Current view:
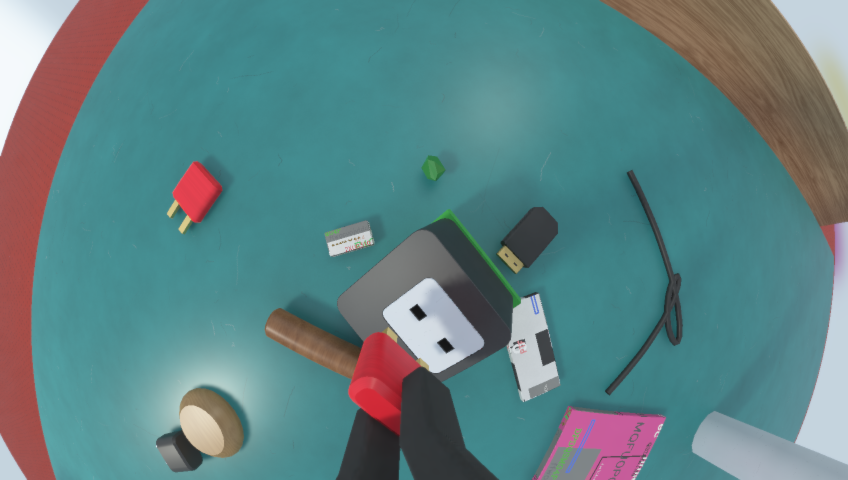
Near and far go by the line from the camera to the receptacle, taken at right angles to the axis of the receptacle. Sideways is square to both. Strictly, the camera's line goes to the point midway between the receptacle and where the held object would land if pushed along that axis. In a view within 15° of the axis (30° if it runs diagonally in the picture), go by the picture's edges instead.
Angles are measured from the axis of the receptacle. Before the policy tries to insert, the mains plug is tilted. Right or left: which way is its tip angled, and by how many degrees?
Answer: Left, 15 degrees

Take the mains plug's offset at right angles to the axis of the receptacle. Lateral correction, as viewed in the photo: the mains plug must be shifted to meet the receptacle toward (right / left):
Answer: Right

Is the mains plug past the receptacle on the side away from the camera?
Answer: Yes

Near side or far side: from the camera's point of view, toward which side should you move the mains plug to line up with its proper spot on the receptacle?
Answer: Near side

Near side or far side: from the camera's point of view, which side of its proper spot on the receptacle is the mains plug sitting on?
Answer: Far side

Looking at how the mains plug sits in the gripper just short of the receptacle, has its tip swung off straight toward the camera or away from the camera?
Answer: Its tip has swung 11° away from the camera.
